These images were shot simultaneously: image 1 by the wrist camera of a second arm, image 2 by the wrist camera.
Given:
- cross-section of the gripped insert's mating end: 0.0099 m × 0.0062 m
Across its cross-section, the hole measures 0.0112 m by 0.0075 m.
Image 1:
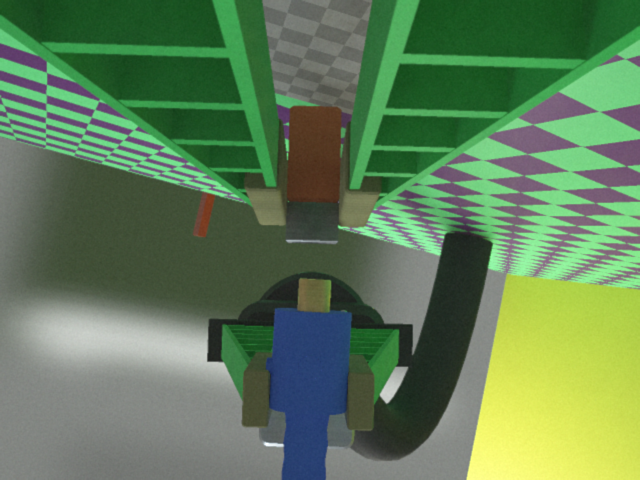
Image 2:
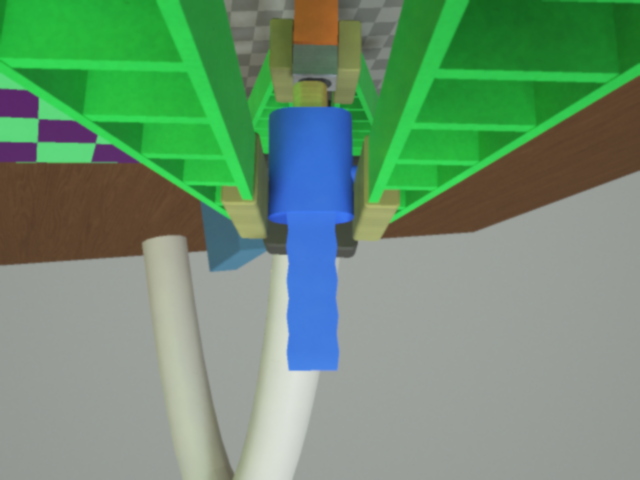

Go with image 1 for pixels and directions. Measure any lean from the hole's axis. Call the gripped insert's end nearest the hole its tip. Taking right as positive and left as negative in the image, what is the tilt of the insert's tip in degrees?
2°
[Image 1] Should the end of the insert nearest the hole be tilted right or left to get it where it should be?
left
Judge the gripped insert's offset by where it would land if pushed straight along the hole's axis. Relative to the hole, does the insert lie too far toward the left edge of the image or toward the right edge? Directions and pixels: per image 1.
It lies too far toward the right edge.
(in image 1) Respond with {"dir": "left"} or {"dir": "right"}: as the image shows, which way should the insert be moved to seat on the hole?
{"dir": "left"}
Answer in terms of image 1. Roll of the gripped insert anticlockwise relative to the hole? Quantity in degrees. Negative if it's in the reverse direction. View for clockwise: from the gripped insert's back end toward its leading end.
0
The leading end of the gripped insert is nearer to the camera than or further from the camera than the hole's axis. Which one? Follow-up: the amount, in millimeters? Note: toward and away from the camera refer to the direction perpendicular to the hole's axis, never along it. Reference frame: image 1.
further, 18.2 mm
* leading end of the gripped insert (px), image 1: [315, 279]
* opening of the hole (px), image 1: [311, 242]
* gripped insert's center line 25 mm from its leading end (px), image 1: [310, 360]
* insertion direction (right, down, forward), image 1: [0.03, -1.00, 0.05]
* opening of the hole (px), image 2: [314, 83]
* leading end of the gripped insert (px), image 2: [309, 86]
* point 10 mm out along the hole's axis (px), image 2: [314, 112]
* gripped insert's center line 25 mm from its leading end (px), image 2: [310, 168]
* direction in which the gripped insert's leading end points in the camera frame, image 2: [-0.01, -0.98, 0.21]
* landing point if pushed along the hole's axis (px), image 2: [310, 53]
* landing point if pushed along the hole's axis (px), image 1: [316, 245]
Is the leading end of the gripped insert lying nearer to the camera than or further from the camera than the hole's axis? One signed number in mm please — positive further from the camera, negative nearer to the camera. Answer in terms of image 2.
-18.2
